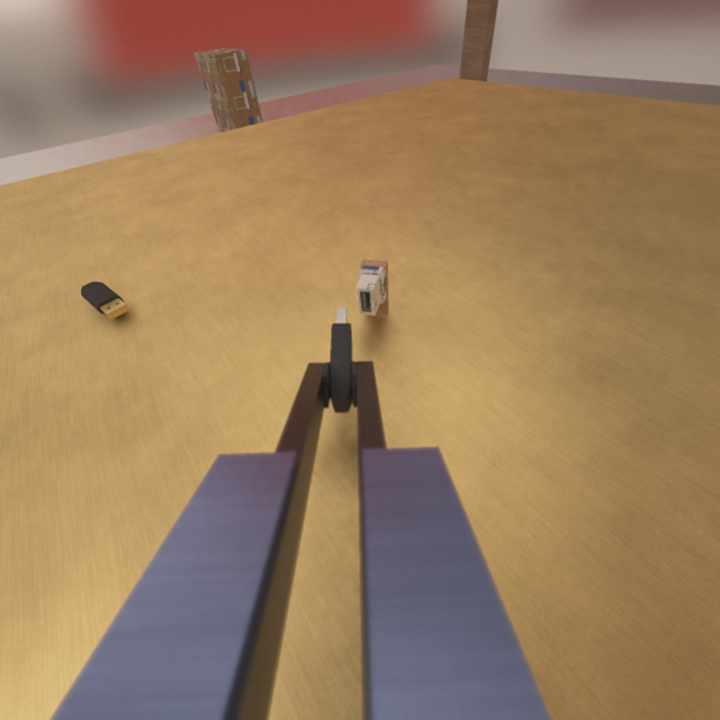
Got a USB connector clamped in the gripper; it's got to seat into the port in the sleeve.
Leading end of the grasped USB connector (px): (342, 316)
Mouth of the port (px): (365, 302)
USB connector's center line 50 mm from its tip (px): (341, 400)
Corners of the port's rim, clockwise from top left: (359, 290), (370, 292), (371, 312), (361, 311)
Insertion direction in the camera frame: [0.26, -0.71, 0.65]
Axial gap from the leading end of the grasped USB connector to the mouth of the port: 13.7 mm
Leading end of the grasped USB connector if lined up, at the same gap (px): (358, 319)
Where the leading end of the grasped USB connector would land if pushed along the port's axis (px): (350, 299)
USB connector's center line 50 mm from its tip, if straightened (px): (303, 398)

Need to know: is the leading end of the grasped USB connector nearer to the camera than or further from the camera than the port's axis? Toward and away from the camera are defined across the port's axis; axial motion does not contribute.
Further

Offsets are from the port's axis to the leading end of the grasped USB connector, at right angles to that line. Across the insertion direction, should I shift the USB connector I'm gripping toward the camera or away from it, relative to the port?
I should shift it toward the camera.

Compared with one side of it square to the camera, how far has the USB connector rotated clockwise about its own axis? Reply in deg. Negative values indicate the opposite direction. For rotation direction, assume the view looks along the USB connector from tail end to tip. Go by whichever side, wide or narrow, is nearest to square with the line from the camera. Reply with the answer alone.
-4

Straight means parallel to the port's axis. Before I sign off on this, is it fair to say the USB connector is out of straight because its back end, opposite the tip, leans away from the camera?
No

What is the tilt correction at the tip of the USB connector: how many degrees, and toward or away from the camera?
7° toward the camera

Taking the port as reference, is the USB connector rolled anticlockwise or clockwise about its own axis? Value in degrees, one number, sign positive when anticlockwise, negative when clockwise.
-4
